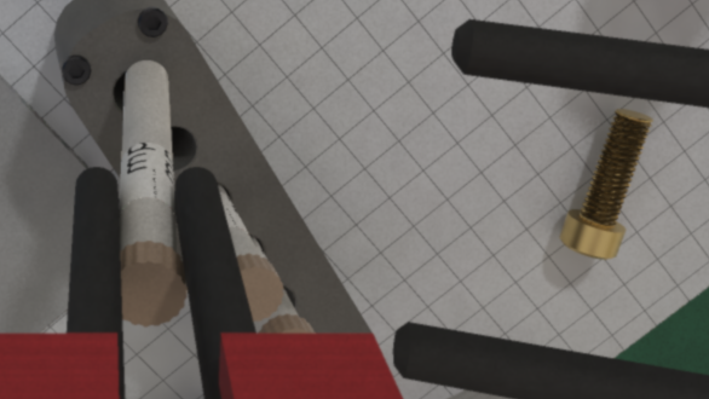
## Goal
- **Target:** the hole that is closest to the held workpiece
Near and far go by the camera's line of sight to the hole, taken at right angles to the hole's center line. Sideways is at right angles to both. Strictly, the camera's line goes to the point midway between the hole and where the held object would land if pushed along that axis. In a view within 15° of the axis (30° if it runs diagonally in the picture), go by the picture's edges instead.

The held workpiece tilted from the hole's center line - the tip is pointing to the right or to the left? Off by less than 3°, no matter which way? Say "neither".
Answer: Right
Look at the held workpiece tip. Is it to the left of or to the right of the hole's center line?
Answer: Right
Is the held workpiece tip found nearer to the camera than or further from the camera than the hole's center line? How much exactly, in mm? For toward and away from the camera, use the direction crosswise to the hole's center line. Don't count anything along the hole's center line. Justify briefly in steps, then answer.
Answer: Tip at (146,78), hole at (137,92)
Gap along the axis ≈ 1.9 mm
Pushed straight in, it lands at (145,76)
Its miss has a component of 11.7 px nearer to the camera
Scale that way ≈ 4.23 px/mm
Offset = 11.7 / 4.23 = 2.8 mm
Answer: Nearer, 2.8 mm
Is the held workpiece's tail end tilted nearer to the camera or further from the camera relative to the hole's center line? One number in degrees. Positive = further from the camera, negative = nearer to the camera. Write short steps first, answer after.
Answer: Tip at (146,78)
50 mm back along its center line: (147,189)
If it were straight, that would be at (184,155)
The difference has a component of 16.8 px further from the camera
At about 5.13 px/mm, that's 16.8 / 5.13 = 3.3 mm
Its tail end leans asin(3.3 / 50) = 4° that way, so its tip points nearer to the camera
Answer: +4
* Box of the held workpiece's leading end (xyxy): [127, 60, 165, 96]
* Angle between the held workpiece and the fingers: 7°
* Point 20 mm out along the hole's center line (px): (149,120)
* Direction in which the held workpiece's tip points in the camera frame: [0.03, -0.43, 0.90]
